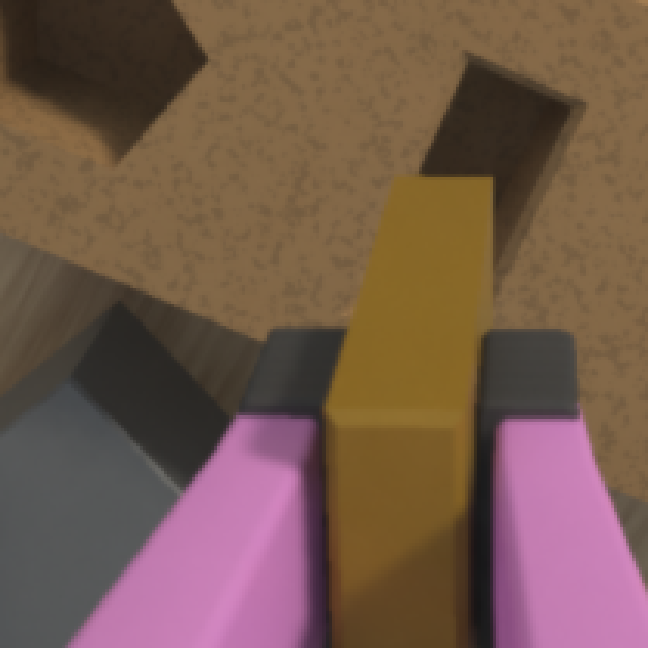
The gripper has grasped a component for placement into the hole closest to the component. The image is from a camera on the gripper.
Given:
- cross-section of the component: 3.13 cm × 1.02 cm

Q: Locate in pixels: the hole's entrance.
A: (462, 211)
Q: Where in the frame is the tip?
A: (445, 312)
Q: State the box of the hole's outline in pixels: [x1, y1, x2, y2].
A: [356, 63, 573, 352]
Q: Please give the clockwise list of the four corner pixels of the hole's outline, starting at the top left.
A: (468, 63), (573, 110), (457, 352), (356, 309)
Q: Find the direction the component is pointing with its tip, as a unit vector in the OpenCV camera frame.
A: [0.03, -0.28, 0.96]
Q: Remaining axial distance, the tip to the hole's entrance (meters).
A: 0.029 m
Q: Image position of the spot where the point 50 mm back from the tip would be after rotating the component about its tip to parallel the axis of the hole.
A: (410, 557)
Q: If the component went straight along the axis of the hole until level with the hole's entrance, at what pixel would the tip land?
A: (457, 223)
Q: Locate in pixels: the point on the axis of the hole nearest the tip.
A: (450, 299)
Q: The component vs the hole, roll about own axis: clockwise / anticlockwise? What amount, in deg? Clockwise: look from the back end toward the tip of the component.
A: anticlockwise, 24°
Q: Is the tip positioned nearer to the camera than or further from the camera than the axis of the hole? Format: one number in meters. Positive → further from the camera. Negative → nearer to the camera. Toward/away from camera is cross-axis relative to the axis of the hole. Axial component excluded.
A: 0.002
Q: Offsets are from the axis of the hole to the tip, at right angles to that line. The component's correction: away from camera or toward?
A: Toward the camera.
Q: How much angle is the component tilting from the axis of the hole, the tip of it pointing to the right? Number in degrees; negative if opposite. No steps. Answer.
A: 0
